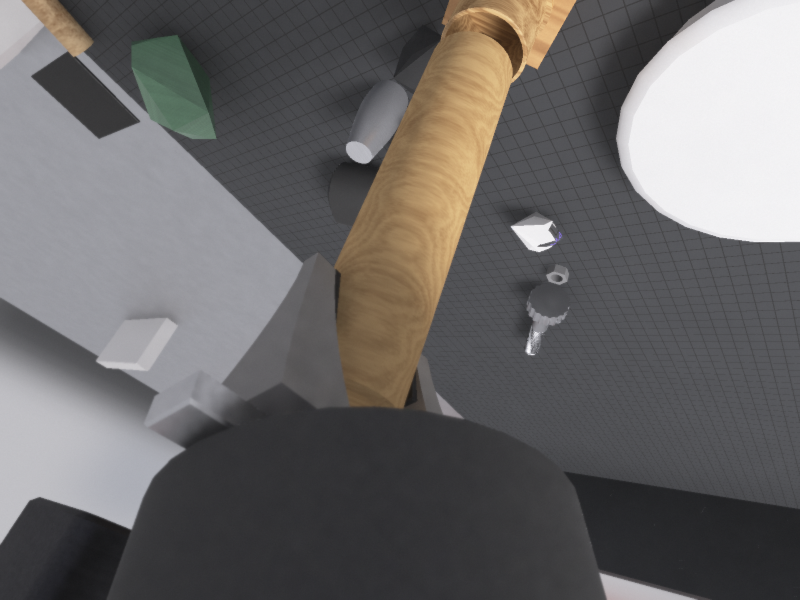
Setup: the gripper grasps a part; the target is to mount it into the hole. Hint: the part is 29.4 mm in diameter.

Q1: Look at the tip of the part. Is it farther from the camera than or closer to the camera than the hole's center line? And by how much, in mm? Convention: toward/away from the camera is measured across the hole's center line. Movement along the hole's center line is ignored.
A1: closer, 0.6 mm
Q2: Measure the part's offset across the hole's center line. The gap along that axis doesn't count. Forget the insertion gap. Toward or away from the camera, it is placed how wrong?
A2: Too much toward the camera
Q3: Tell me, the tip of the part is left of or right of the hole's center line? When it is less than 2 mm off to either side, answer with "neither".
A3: neither
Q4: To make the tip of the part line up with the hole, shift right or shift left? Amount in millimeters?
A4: right, 1.0 mm
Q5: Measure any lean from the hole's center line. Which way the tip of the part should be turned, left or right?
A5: It should be turned to the right.
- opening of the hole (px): (482, 52)
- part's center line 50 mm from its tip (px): (432, 167)
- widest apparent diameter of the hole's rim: 81 px
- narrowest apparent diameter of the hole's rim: 72 px
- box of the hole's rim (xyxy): [443, 12, 522, 87]
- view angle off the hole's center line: 36°
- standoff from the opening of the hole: 11.1 mm
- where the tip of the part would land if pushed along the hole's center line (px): (480, 49)
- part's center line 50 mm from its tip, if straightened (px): (425, 165)
